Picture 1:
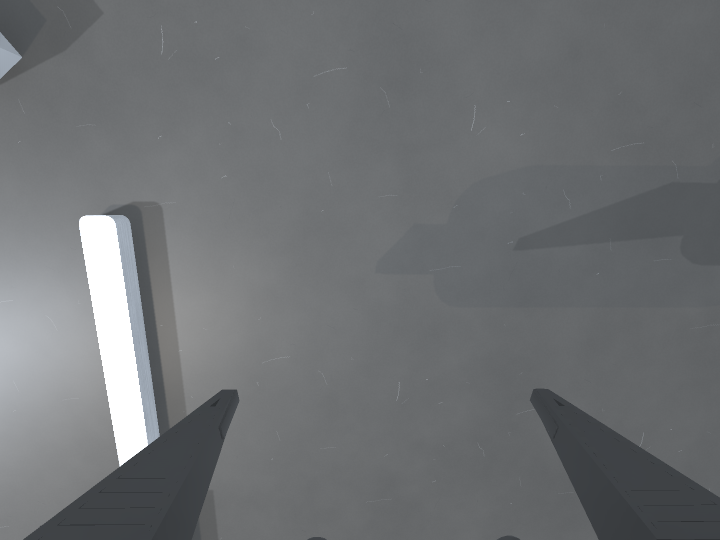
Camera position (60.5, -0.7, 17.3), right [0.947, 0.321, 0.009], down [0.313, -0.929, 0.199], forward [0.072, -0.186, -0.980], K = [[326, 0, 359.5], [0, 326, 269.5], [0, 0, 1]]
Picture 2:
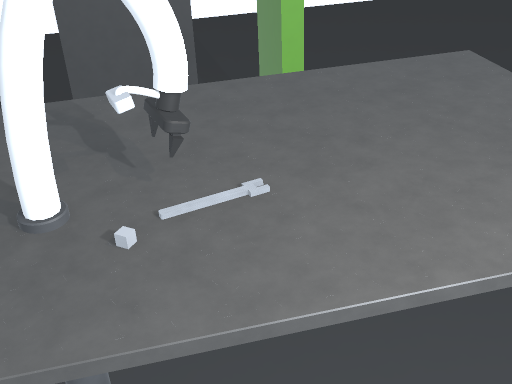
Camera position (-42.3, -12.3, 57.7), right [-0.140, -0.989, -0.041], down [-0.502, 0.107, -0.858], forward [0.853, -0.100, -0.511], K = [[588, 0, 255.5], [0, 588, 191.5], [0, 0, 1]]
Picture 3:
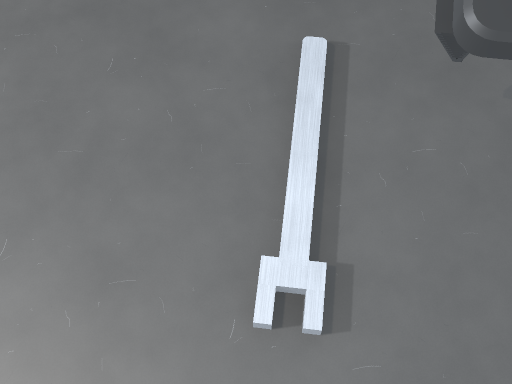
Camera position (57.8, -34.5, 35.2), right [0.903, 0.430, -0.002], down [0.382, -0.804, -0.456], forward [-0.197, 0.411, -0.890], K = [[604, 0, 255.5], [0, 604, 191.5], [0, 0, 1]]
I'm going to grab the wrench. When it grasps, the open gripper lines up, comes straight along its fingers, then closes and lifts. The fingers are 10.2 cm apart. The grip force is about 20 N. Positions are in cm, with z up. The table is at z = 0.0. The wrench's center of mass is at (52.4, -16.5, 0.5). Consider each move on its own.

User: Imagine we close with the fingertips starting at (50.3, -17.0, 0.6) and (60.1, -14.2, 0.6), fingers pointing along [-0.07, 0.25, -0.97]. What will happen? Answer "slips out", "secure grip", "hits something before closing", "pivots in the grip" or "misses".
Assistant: secure grip

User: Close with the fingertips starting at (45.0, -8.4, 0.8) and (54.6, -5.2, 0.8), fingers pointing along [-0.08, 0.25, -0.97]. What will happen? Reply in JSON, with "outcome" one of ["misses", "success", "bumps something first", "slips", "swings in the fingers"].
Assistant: {"outcome": "swings in the fingers"}
